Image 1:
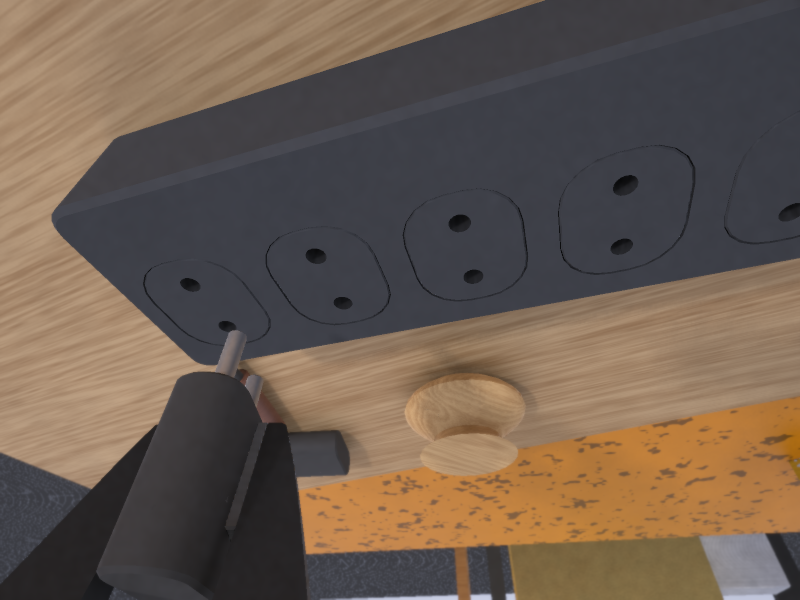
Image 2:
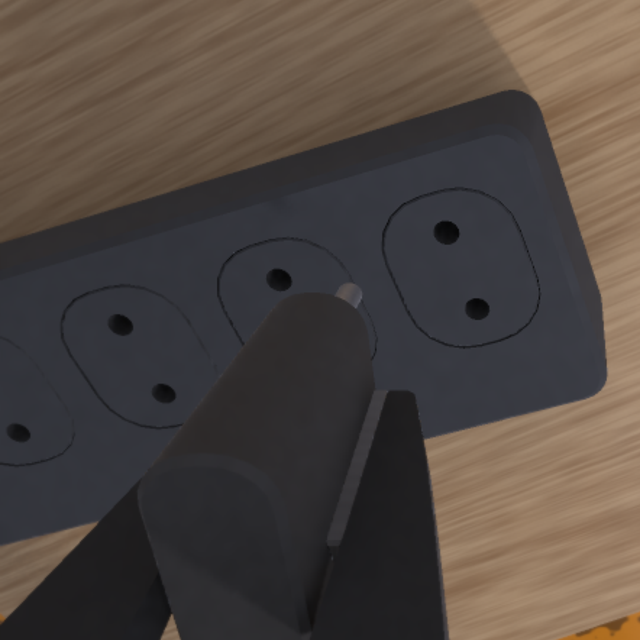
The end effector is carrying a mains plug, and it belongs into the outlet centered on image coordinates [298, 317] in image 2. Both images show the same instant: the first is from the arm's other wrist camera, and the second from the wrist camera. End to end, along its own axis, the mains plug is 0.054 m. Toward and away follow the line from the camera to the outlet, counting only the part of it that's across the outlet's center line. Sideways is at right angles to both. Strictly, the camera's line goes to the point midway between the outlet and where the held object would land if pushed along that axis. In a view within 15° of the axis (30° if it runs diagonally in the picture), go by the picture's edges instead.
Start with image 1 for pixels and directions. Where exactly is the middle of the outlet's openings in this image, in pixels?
[330, 280]

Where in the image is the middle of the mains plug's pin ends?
[247, 357]

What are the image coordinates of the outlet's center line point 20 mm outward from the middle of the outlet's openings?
[321, 338]

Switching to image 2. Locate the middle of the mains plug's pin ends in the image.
[357, 337]

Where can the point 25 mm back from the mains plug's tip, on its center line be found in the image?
[313, 425]

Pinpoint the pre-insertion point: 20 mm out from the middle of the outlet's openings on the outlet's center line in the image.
[258, 370]

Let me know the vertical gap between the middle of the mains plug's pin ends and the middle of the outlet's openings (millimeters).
20.5

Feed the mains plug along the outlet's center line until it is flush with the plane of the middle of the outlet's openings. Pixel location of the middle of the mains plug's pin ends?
[385, 285]

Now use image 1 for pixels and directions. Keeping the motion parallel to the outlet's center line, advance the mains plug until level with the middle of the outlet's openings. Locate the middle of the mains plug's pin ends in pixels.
[263, 299]

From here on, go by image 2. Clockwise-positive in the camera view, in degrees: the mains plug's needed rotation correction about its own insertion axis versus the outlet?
-17°

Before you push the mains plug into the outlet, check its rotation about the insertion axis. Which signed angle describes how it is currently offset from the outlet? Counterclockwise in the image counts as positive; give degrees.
-17°

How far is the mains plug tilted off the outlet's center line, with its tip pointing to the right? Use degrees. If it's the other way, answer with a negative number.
-1

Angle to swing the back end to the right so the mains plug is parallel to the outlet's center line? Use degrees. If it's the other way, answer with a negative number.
-1

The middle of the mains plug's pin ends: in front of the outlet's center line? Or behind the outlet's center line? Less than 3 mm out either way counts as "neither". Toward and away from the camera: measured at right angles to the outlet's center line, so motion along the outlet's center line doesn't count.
in front

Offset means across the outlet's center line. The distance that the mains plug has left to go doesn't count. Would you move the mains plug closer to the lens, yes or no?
No

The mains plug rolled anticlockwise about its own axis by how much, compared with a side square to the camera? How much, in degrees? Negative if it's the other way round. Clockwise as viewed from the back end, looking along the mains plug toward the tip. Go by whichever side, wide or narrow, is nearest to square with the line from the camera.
29

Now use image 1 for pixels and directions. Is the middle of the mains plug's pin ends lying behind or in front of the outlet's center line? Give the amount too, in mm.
13.3 mm behind

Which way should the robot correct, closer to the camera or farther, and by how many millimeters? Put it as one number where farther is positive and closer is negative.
-13.3 mm

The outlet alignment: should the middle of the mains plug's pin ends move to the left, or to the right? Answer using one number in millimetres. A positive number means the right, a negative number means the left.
16.8

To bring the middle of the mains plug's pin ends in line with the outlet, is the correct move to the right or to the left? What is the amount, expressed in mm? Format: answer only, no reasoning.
16.8 mm right

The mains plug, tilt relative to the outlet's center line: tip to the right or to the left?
right

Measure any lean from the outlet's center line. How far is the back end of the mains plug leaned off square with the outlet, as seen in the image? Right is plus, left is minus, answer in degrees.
-2°
